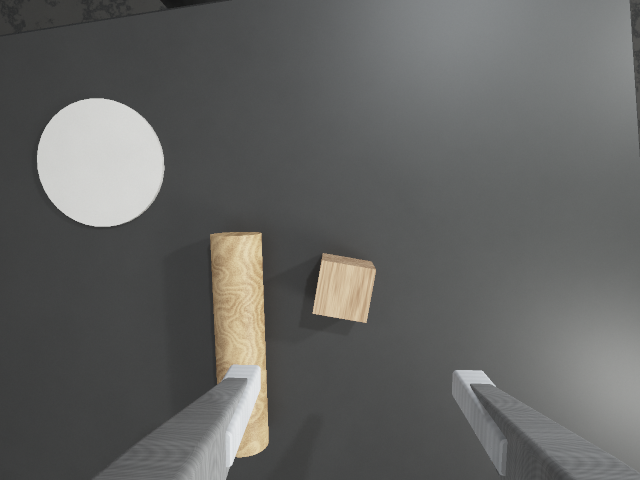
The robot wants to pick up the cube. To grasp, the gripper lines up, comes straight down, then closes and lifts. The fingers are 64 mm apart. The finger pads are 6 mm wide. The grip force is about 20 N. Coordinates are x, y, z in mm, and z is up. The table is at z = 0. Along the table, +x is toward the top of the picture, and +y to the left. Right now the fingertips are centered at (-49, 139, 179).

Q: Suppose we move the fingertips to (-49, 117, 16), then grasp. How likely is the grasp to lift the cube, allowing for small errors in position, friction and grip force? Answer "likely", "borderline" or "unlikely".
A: unlikely
